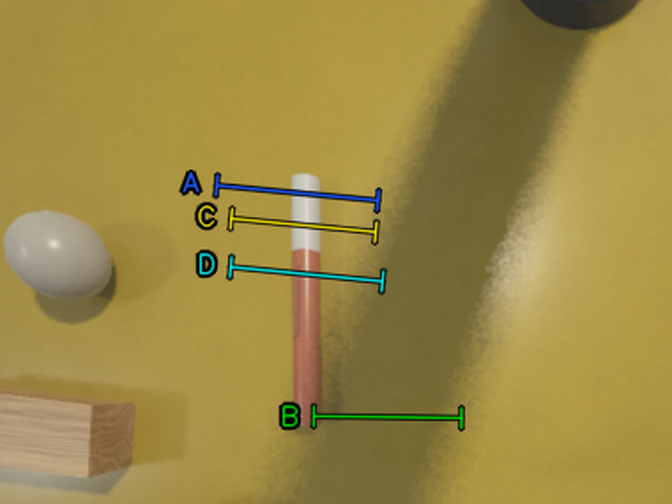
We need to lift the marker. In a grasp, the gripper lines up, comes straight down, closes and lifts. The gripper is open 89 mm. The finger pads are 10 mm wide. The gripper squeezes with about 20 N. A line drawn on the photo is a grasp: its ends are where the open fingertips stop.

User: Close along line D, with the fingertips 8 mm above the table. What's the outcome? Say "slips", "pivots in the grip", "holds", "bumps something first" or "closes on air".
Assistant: holds
